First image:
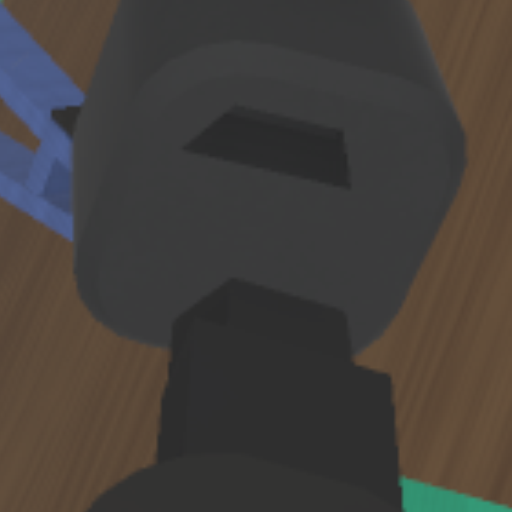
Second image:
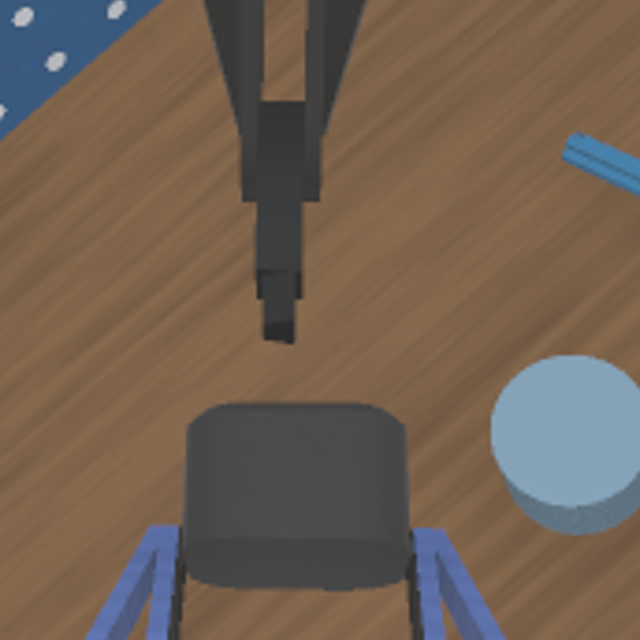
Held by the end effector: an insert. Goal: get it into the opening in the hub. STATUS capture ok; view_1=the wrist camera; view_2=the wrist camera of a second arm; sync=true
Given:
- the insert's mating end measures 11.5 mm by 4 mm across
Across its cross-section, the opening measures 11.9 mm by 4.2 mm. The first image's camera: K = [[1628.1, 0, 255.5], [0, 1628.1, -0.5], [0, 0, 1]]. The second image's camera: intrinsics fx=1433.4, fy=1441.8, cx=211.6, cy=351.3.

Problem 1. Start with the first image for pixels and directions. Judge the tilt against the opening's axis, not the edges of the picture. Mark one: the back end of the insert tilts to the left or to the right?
left
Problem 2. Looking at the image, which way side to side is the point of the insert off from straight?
Right
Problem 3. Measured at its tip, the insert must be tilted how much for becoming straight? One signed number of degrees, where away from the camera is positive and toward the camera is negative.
-3°
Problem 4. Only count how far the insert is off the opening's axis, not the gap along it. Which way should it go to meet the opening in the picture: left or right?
Right
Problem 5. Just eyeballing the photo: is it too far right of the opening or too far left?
It's too far left.
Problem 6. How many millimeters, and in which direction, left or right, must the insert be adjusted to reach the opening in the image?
2.2 mm, right
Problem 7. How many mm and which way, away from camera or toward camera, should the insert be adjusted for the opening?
3.8 mm toward the camera.
